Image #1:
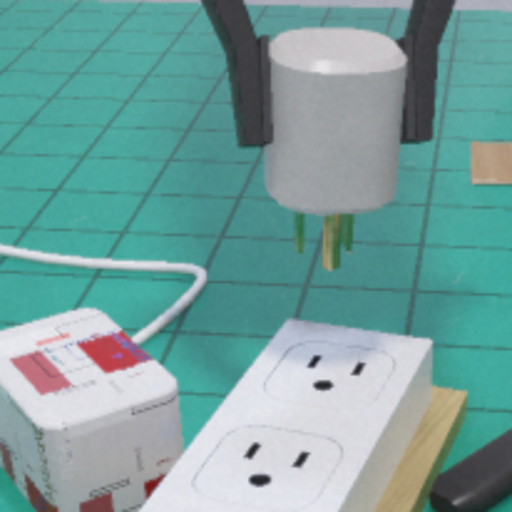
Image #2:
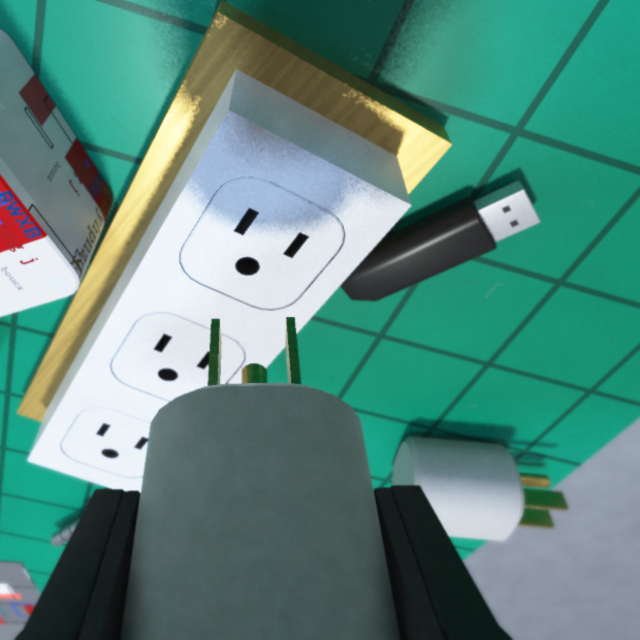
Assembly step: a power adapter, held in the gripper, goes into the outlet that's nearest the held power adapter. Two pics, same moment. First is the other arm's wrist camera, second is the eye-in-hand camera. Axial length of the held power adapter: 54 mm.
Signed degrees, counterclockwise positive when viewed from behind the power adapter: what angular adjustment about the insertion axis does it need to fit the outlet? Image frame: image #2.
-30
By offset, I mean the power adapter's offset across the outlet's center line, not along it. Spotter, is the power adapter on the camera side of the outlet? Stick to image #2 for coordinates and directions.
Yes
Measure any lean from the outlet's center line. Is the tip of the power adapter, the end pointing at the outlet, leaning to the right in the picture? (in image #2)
No
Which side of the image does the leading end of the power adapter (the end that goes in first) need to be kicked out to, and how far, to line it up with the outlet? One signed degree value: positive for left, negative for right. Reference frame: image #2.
-4°
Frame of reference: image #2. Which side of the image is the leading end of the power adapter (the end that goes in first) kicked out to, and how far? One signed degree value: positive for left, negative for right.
4°
